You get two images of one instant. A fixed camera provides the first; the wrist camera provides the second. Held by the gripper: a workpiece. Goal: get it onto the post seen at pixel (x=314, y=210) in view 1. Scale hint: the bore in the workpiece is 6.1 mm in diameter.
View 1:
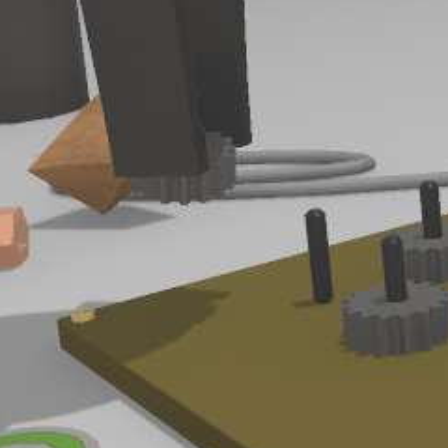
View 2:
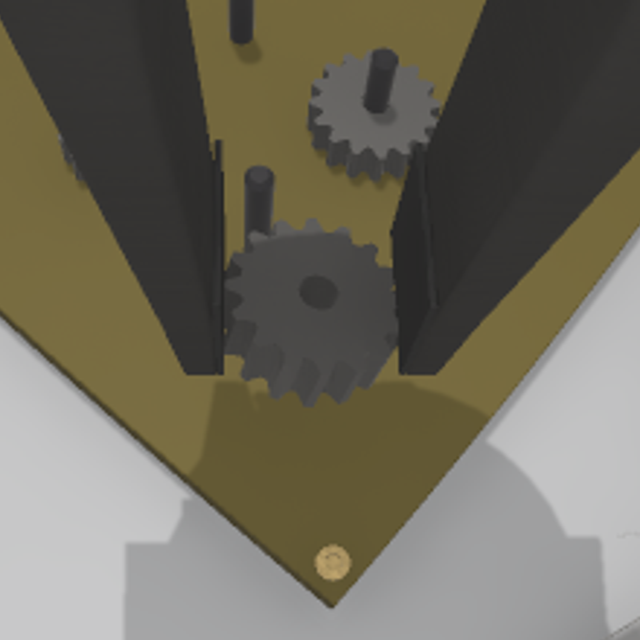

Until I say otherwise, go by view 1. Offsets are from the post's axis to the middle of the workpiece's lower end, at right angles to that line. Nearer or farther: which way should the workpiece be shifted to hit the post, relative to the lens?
Nearer
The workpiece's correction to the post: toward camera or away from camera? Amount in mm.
Toward camera, 7.1 mm.
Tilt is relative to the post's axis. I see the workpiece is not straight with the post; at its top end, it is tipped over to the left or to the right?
It is tipped to the right.
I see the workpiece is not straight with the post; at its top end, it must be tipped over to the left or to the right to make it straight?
It must be tipped to the left.
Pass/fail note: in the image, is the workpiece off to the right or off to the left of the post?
Off to the left
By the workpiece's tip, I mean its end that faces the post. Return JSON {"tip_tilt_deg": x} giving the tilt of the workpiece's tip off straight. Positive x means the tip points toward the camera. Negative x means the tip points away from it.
{"tip_tilt_deg": -14.2}
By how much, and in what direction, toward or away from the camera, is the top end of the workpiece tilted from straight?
14.2° toward the camera
